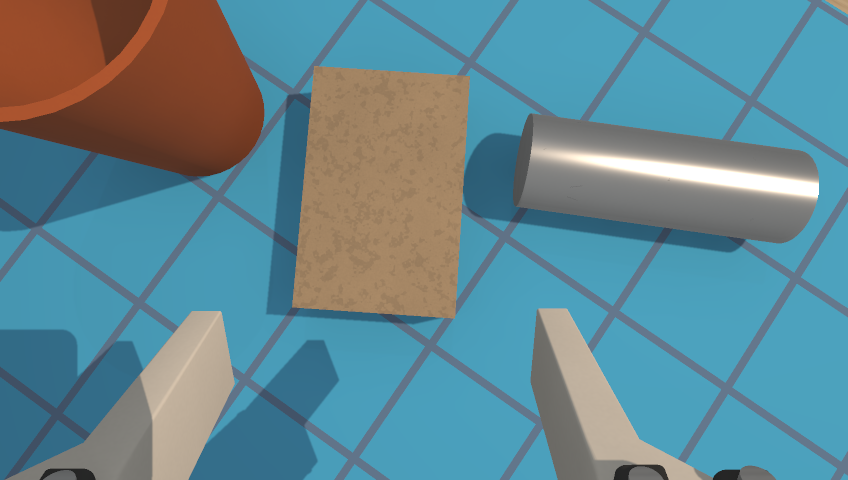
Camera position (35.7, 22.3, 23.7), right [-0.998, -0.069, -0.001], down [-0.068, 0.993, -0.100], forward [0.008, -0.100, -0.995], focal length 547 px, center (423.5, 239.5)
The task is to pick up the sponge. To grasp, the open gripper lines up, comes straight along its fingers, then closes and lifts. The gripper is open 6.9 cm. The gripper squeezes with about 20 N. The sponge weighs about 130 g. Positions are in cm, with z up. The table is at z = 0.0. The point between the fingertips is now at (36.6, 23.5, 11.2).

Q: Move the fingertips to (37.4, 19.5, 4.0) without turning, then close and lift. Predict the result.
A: The fingers miss it, and close on air.

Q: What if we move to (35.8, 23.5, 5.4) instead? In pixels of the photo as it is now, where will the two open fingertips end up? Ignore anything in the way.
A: (314, 333) and (523, 332)

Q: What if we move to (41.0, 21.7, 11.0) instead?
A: (49, 254) and (346, 252)

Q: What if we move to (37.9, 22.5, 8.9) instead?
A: (213, 298) and (469, 296)

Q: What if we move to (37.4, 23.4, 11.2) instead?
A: (192, 339) and (496, 337)

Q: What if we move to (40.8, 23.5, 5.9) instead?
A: (157, 324) and (371, 322)

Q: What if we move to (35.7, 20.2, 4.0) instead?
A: (332, 239) and (523, 237)

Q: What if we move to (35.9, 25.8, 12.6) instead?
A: (225, 472) and (575, 469)

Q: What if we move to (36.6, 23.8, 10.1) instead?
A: (242, 357) and (524, 355)
